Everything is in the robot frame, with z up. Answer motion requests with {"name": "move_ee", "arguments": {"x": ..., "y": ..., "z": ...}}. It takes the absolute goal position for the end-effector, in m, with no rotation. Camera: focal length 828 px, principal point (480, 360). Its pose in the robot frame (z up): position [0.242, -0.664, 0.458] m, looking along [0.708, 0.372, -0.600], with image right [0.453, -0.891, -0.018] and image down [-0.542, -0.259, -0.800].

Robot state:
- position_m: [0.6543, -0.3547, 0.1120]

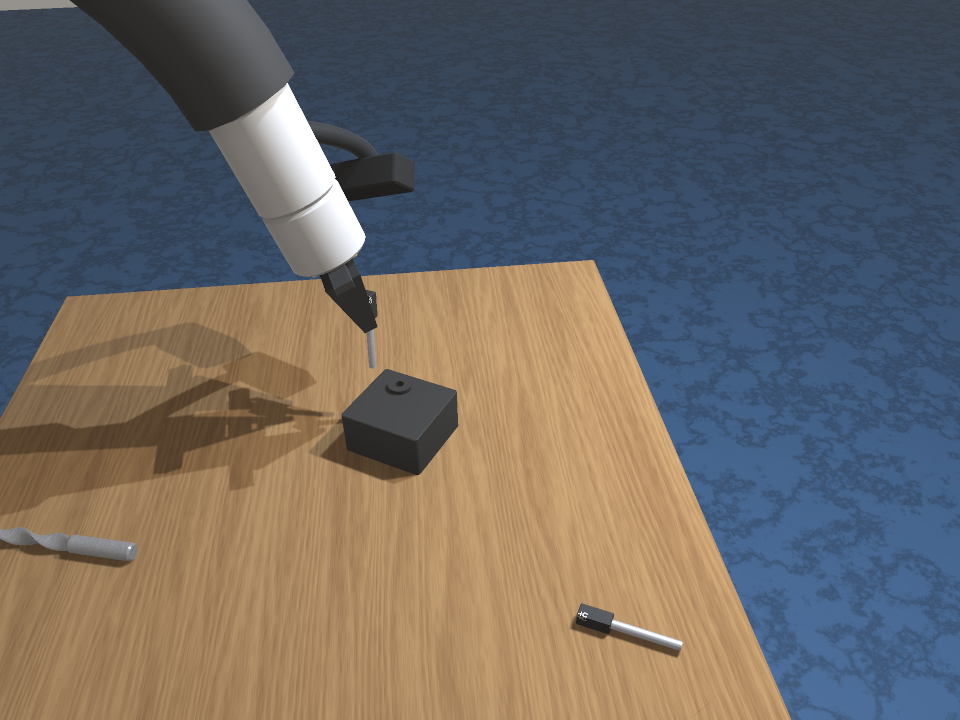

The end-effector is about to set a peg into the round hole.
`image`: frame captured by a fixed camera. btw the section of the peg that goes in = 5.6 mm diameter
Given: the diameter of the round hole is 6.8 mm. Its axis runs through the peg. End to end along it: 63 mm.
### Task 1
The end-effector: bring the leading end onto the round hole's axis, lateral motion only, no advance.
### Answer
{"name": "move_ee", "arguments": {"x": 0.6545, "y": -0.3778, "z": 0.1120}}
